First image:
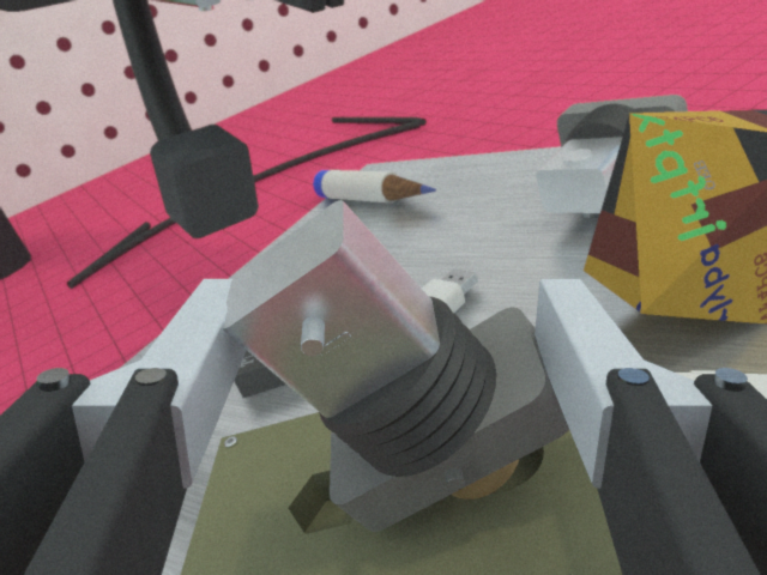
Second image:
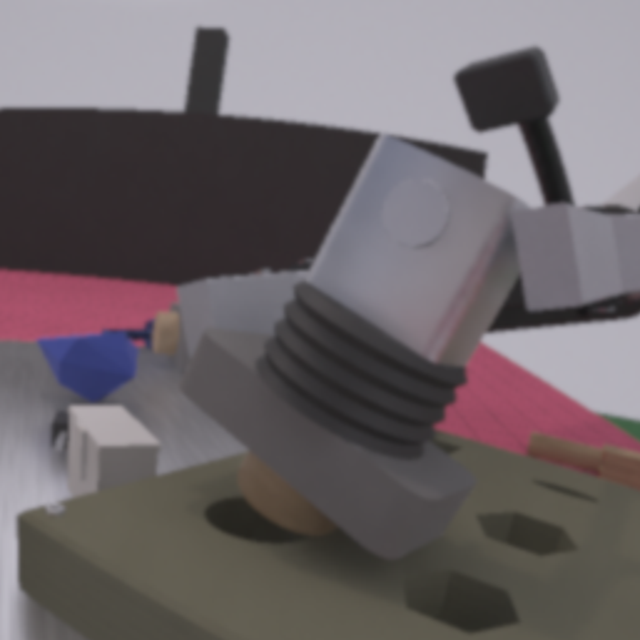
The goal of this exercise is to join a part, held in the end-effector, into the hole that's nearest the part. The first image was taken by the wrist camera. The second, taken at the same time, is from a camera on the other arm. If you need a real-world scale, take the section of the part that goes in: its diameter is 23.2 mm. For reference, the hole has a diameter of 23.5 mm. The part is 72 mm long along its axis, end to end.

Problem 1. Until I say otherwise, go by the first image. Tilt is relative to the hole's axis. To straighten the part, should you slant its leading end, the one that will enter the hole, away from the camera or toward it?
toward
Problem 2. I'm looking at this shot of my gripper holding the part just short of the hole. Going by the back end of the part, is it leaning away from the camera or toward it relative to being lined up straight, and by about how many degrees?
Toward the camera, 4°
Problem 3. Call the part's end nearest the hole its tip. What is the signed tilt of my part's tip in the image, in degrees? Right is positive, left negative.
20°
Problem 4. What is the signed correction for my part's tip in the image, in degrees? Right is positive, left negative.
-20°
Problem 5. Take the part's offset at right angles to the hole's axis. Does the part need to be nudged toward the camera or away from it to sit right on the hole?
Away from it
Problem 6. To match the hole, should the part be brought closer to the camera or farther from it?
Farther
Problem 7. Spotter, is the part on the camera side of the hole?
Yes
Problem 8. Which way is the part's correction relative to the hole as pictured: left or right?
Right
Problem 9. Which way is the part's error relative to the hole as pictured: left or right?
Left
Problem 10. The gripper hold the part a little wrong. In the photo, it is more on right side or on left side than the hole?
Left side
